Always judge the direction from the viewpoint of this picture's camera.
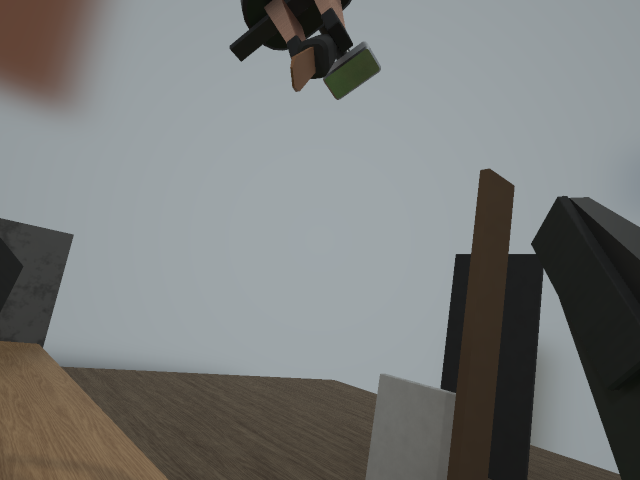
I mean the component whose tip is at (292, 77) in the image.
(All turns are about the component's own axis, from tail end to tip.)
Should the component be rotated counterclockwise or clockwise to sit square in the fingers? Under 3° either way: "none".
Counterclockwise
